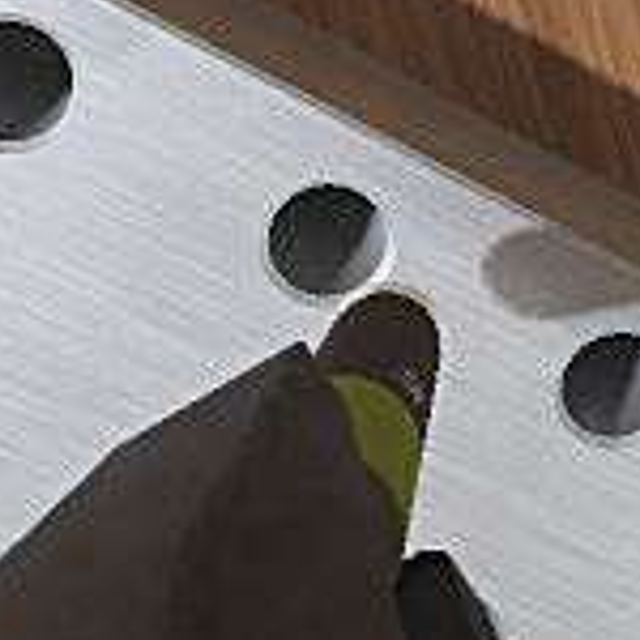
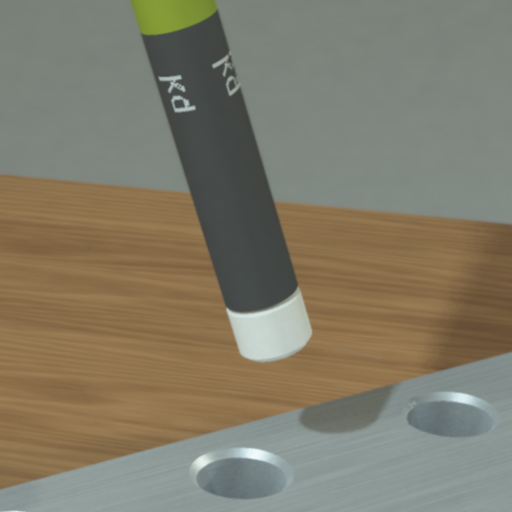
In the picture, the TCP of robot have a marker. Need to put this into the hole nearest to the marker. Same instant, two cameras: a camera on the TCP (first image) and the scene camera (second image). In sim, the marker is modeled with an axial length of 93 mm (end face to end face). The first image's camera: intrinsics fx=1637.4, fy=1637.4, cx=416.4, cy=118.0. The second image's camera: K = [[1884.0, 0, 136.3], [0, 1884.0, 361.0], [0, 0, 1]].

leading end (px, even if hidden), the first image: (390, 333)
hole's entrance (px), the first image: (328, 244)
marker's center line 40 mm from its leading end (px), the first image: (359, 412)
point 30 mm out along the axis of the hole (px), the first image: (340, 352)
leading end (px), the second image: (277, 346)
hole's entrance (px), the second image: (241, 472)
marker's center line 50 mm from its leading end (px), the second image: (186, 47)
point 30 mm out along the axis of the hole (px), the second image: (247, 300)
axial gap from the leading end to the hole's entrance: 20.5 mm
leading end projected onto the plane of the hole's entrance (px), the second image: (272, 461)
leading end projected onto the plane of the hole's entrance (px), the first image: (377, 262)
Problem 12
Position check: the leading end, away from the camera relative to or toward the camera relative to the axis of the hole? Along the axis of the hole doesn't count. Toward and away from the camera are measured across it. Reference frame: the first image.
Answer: away
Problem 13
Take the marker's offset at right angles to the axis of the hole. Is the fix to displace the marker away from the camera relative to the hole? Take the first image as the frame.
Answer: No
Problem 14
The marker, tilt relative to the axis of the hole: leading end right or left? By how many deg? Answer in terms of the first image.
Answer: right, 6°
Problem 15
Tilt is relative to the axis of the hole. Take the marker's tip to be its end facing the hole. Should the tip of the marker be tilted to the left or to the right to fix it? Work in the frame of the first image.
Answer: The tip should be tilted to the left.
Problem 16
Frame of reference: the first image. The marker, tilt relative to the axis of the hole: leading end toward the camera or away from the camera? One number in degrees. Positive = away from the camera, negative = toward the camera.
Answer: 16
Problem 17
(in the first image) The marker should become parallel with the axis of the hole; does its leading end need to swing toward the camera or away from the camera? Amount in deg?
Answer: toward, 16°
